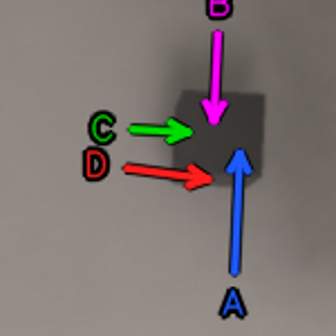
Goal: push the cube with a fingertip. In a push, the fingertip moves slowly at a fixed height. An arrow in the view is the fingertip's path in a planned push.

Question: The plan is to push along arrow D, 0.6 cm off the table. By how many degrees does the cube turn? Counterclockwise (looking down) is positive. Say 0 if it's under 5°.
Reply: 23
